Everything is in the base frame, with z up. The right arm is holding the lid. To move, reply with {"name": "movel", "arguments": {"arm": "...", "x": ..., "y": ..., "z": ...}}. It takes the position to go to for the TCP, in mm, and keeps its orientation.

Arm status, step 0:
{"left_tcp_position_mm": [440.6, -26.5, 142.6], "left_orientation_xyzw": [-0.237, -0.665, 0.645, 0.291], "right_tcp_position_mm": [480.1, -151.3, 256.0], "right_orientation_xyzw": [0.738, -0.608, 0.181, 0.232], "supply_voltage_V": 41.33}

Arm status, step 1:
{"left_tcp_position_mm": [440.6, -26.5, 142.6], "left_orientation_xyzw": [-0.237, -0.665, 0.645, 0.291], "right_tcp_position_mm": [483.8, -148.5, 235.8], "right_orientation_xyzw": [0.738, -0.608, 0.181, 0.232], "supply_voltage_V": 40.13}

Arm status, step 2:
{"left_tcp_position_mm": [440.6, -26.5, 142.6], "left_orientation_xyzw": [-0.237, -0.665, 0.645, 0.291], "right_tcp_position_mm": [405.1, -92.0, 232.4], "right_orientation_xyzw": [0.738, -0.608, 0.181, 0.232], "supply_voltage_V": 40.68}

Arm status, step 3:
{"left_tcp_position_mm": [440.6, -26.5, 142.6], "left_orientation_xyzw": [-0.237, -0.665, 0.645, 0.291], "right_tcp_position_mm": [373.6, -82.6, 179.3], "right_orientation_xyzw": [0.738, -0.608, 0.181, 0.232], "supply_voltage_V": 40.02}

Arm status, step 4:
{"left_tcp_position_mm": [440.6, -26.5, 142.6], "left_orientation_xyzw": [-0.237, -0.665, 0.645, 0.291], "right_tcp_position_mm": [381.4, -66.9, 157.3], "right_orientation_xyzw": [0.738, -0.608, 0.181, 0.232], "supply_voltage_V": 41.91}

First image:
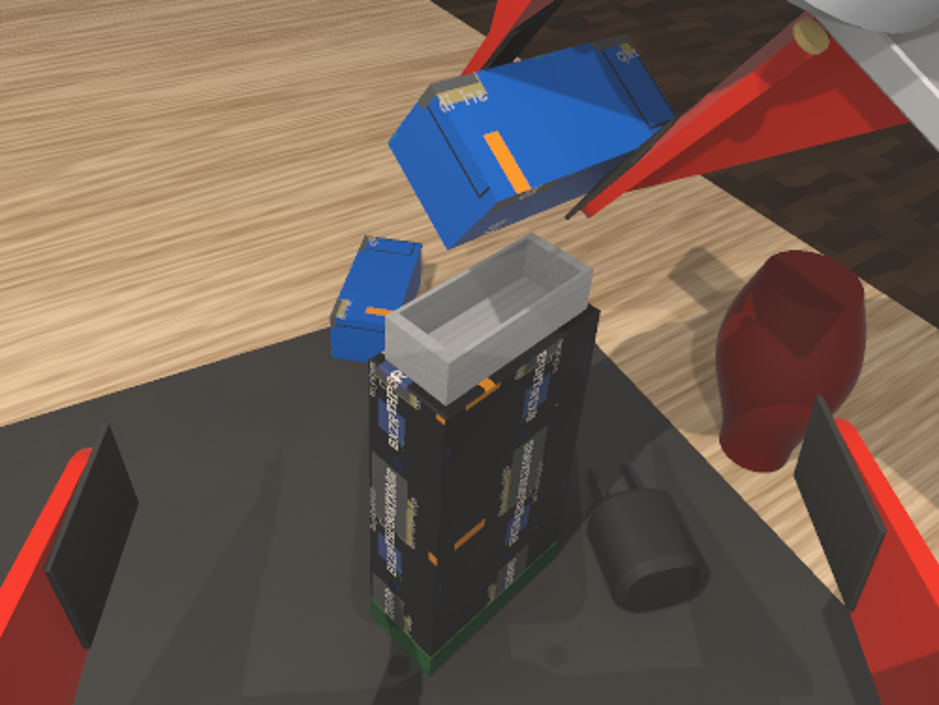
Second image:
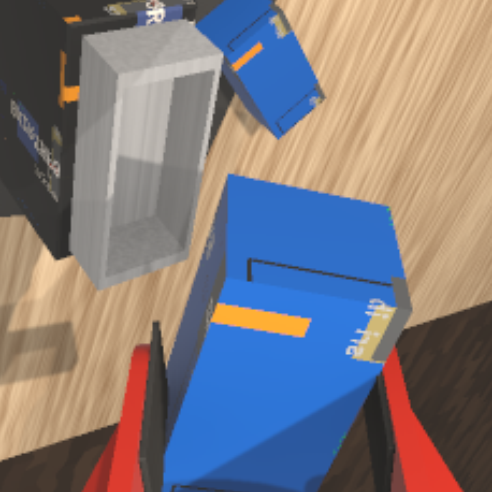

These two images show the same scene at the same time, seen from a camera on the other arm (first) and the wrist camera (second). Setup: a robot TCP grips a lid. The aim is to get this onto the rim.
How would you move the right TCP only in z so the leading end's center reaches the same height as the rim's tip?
{"name": "movel", "arguments": {"arm": "right", "x": 381.4, "y": -66.9, "z": 125.6}}
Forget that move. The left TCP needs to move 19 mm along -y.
{"name": "movel", "arguments": {"arm": "left", "x": 440.6, "y": -45.5, "z": 142.6}}
